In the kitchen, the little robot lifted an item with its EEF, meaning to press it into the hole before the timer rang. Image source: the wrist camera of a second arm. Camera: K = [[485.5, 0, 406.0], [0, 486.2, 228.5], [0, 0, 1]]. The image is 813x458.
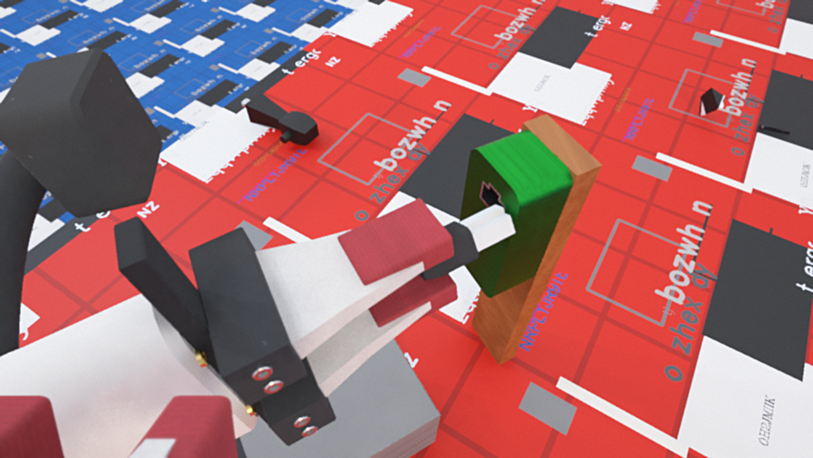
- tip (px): [503, 220]
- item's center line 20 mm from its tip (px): [454, 245]
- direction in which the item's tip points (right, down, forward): [0.88, -0.42, 0.22]
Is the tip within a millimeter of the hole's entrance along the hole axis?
yes
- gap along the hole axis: 0.7 mm
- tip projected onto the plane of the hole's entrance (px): [505, 219]
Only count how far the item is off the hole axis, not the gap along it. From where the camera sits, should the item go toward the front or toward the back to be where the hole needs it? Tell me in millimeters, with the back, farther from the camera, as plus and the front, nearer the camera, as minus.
+4.0 mm
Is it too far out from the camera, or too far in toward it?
Too far in toward the camera, 4.0 mm.
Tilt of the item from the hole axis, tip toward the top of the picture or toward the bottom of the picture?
up
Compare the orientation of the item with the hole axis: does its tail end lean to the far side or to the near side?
far side
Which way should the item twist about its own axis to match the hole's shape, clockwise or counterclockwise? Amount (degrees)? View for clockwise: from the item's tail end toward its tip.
clockwise, 36°
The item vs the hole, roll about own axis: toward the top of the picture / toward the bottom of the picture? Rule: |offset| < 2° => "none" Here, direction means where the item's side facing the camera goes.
up
